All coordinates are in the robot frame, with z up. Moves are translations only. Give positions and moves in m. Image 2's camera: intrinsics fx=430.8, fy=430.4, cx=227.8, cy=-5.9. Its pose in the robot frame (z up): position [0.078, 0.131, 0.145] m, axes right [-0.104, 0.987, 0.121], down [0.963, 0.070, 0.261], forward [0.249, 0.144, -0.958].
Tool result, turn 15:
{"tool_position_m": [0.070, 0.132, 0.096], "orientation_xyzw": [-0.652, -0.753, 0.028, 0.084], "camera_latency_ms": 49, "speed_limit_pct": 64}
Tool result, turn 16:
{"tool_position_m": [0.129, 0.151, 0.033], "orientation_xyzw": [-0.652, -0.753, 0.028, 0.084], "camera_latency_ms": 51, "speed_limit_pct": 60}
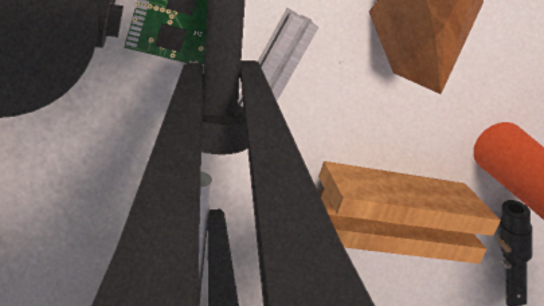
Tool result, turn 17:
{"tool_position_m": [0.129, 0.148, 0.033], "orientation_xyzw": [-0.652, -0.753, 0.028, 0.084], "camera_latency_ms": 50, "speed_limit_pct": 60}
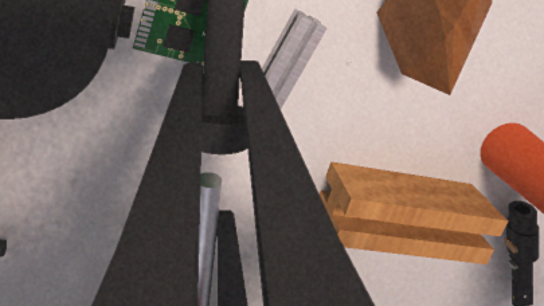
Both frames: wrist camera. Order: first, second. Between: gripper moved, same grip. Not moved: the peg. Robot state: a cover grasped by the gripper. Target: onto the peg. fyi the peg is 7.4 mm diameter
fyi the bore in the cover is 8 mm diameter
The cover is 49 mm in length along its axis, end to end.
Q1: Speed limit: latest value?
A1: 60%
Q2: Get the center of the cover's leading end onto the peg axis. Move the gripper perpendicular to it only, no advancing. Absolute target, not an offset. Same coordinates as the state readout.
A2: [0.129, 0.147, 0.032]
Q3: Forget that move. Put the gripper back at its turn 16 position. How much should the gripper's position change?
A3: [0.000, 0.003, 0.000]
